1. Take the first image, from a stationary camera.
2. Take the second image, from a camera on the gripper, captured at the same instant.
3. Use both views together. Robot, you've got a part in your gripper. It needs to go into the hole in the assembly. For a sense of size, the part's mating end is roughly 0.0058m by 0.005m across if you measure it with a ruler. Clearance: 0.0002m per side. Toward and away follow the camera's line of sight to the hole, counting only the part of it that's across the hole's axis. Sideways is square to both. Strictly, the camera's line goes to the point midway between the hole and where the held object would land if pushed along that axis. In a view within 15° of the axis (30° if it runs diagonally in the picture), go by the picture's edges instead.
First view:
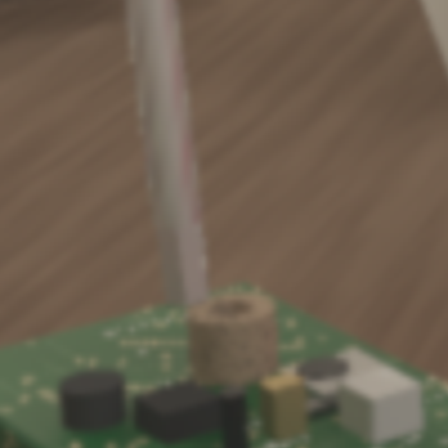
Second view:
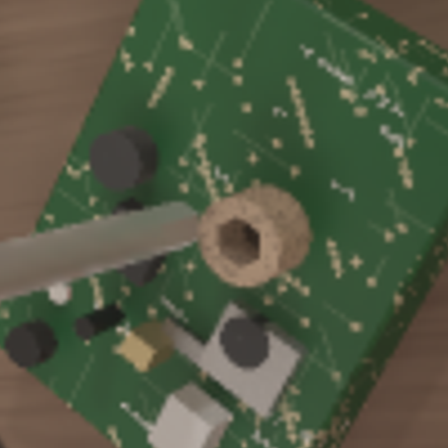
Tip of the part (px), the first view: (188, 301)
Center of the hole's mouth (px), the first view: (230, 308)
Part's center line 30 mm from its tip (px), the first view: (158, 60)
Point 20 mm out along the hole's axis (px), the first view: (221, 152)
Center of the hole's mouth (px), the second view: (238, 242)
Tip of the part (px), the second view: (182, 223)
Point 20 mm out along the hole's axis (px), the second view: (154, 280)
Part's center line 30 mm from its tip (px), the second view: (49, 258)
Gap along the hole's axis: 2.7 mm
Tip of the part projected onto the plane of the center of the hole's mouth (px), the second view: (193, 219)
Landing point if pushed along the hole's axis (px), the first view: (189, 323)
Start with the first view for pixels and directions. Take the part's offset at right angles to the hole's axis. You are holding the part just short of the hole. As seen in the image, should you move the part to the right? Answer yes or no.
Yes
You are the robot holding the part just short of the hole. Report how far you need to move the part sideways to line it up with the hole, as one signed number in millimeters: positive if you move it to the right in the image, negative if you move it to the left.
+5.0 mm
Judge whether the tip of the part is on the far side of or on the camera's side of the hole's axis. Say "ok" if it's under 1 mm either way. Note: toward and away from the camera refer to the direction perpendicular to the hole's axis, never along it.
Camera's side
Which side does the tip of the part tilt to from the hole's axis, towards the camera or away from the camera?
Towards
